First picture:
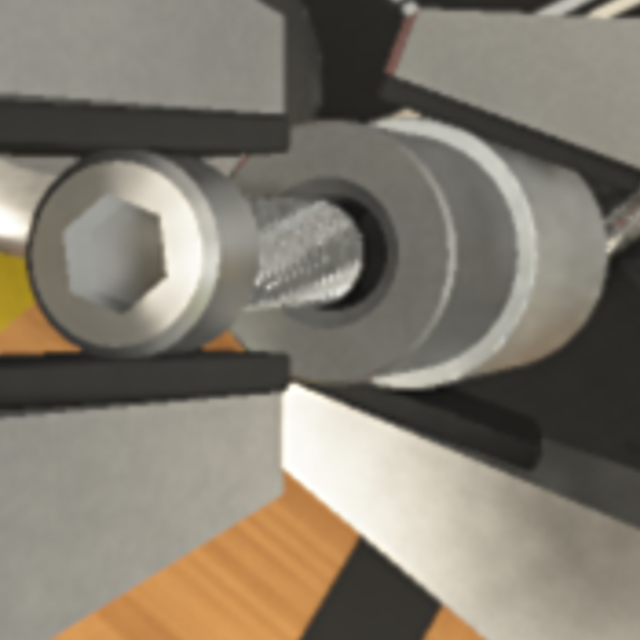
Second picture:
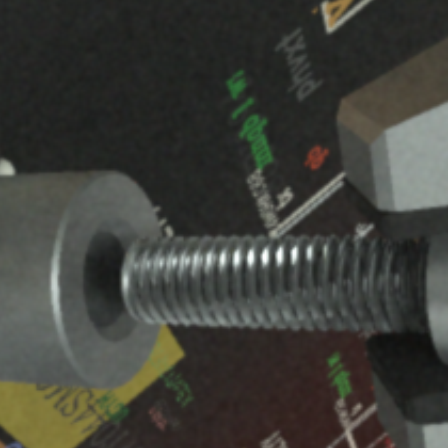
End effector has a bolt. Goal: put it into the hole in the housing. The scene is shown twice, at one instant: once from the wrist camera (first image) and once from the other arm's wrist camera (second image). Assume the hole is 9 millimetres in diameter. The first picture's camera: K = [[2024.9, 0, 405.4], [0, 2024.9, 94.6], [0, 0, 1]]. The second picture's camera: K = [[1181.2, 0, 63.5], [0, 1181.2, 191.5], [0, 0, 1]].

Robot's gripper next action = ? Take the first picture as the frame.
It's lined up and straight, so guide it straight in.
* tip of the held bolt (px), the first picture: (314, 252)
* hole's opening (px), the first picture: (326, 252)
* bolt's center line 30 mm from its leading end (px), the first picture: (151, 253)
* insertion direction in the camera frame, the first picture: [0.29, 0.07, 0.96]
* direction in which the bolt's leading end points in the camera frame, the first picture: [0.29, 0.07, 0.96]
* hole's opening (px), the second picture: (116, 279)
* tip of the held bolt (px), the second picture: (141, 279)
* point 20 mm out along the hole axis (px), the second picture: (322, 282)
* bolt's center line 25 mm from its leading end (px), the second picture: (415, 284)
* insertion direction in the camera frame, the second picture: [-0.83, 0.03, 0.55]
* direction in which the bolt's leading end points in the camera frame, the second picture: [-0.83, 0.03, 0.55]
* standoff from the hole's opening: 2.7 mm
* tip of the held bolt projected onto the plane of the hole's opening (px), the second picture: (116, 279)
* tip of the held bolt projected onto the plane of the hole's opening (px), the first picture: (326, 252)

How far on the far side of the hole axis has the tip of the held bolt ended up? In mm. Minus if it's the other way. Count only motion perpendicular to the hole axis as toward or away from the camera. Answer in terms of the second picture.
0.0
